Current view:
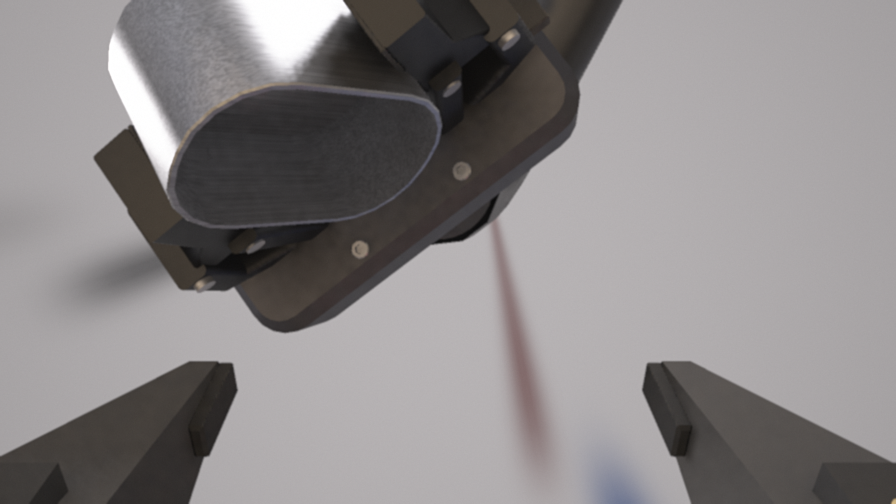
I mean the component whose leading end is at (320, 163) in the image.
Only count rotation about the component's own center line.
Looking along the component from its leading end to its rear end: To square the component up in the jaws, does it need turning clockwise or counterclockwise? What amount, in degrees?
30 degrees clockwise

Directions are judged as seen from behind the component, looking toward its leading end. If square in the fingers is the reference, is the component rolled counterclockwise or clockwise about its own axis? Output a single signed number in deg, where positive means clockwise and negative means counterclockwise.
+30

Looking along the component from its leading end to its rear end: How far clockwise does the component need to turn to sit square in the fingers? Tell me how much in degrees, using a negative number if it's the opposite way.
+30

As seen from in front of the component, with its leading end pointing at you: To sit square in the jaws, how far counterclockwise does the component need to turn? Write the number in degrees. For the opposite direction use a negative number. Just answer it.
-30
